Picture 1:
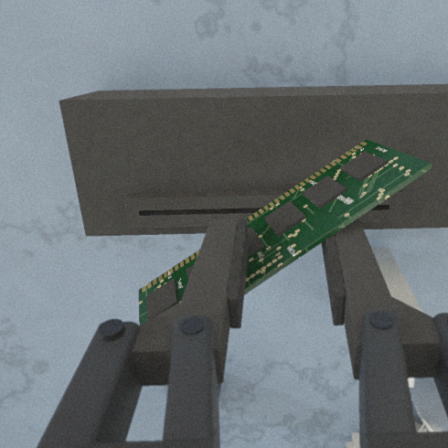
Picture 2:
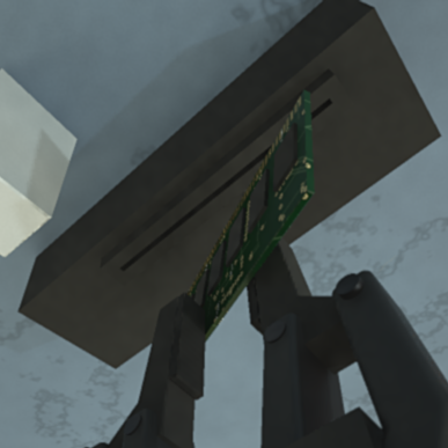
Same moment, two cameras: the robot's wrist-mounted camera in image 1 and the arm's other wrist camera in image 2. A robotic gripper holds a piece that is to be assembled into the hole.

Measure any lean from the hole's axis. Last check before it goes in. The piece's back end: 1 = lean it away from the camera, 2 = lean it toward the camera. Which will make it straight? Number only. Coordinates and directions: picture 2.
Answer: 2
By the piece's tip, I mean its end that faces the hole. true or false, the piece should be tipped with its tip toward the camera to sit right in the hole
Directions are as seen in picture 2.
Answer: false
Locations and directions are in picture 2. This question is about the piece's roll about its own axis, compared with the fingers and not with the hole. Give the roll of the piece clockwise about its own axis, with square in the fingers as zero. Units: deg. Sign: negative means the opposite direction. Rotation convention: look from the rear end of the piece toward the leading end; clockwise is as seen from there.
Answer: -28
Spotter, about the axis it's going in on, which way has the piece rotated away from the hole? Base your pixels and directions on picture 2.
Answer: Counterclockwise
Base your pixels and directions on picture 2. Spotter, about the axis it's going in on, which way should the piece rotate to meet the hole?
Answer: Clockwise
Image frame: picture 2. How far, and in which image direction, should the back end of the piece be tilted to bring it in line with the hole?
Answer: 14° to the right
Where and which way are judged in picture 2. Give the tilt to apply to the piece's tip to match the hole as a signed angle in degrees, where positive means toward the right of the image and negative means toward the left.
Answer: -14°
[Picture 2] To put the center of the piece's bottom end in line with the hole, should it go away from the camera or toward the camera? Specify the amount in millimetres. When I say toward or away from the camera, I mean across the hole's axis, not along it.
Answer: toward, 1.9 mm
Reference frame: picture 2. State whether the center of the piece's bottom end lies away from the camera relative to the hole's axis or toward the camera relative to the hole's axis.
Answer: away
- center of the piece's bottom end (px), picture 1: (255, 214)
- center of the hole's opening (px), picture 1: (264, 210)
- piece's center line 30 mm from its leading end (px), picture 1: (282, 249)
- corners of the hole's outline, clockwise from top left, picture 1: (143, 210), (384, 204), (383, 210), (144, 215)
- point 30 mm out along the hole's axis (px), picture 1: (261, 244)
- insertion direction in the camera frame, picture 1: [-0.02, -0.37, 0.93]
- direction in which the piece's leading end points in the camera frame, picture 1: [-0.31, -0.34, 0.89]
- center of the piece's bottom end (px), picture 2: (234, 216)
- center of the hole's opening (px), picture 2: (216, 193)
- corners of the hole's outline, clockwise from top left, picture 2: (123, 265), (324, 102), (327, 107), (127, 268)
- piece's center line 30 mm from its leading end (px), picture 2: (224, 293)
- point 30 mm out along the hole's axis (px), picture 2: (228, 245)
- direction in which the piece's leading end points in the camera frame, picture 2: [0.09, -0.76, 0.65]
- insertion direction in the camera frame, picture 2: [-0.13, -0.62, 0.78]
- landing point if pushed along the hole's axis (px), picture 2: (228, 195)
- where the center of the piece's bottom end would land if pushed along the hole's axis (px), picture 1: (257, 201)
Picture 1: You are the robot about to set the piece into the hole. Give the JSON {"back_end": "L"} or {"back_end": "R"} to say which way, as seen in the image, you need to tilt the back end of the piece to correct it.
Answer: {"back_end": "L"}
